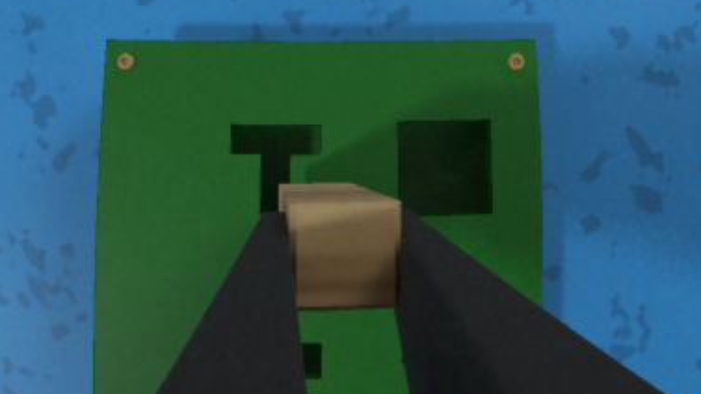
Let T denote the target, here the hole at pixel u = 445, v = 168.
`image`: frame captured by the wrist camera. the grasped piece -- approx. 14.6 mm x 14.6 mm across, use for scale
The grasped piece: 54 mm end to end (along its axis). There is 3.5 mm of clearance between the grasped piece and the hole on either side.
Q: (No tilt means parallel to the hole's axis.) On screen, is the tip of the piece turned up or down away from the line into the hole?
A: up
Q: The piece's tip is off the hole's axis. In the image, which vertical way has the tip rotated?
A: Up
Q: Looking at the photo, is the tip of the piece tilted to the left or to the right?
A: To the left.
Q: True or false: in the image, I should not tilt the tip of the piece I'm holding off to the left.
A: True
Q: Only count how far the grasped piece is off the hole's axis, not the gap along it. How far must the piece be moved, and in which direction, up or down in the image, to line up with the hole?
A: 9.6 mm up
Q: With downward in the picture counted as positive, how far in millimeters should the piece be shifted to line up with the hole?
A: -9.6 mm
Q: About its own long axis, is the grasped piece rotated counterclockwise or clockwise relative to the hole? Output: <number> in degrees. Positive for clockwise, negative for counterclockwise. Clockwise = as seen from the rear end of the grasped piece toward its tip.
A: -1.1
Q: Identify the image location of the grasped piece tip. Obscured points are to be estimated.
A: (314, 217)
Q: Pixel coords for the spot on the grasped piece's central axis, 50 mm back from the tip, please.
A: (342, 253)
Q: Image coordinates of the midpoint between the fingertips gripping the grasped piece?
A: (334, 228)
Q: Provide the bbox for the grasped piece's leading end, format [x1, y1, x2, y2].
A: [282, 186, 345, 248]
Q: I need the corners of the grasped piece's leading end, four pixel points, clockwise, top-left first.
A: (282, 187), (344, 186), (345, 247), (282, 248)
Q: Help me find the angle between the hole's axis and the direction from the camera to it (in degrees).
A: 11.0 degrees
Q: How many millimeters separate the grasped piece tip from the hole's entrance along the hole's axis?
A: Can't tell exactly from nearly end-on: probably 4 to 20 mm. A side view would help.
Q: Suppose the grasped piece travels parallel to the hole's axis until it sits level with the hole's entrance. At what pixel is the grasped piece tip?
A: (313, 216)
